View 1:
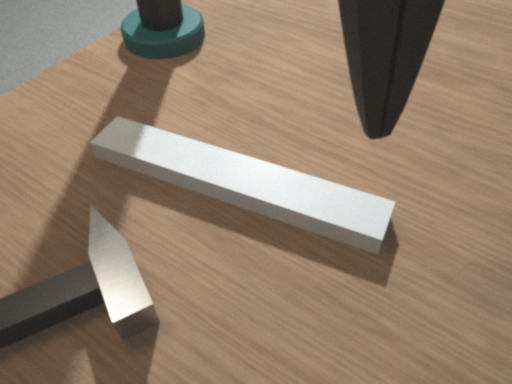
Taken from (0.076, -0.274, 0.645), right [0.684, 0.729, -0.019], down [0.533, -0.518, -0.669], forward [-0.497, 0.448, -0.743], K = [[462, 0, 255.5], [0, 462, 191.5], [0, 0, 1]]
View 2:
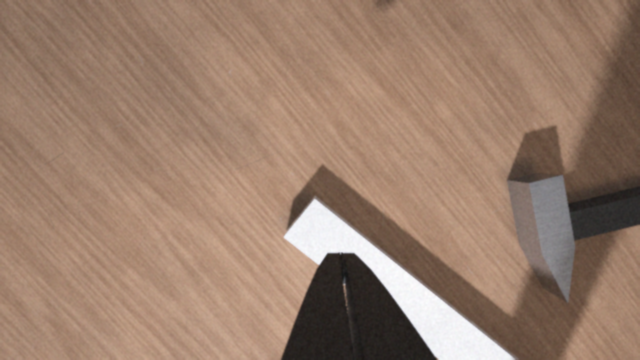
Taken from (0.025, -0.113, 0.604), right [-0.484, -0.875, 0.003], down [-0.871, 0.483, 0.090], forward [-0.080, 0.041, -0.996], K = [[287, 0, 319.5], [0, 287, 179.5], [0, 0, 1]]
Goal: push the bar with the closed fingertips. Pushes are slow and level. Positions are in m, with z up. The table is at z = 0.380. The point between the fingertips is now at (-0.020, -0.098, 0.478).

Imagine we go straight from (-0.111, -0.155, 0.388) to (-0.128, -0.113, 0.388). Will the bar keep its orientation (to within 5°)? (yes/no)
no
